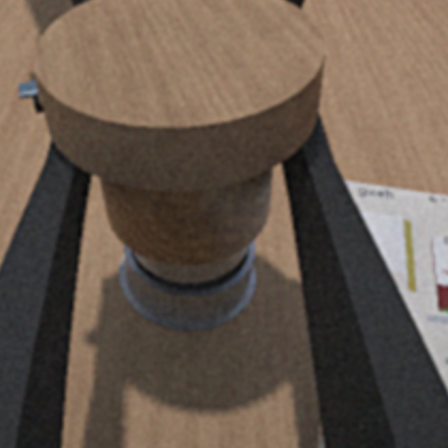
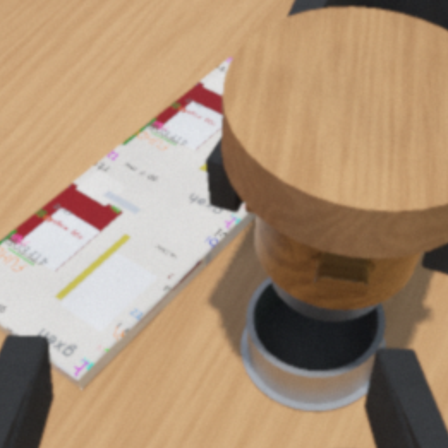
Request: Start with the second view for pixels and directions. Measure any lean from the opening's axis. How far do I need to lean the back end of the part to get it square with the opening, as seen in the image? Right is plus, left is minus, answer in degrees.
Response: -5°
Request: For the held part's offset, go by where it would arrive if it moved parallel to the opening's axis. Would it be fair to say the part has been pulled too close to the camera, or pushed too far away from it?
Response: pushed
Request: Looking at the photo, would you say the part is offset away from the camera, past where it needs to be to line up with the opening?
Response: Yes
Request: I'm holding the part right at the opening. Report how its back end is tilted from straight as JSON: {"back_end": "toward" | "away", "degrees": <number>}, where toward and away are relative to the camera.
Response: {"back_end": "toward", "degrees": 2}
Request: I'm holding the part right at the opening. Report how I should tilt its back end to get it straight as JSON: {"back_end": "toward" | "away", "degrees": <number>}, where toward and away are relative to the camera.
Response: {"back_end": "away", "degrees": 2}
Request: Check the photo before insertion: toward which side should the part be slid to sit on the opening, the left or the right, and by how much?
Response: The left, 2.3 mm
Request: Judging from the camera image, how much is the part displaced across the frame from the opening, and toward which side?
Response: 2.3 mm toward the right
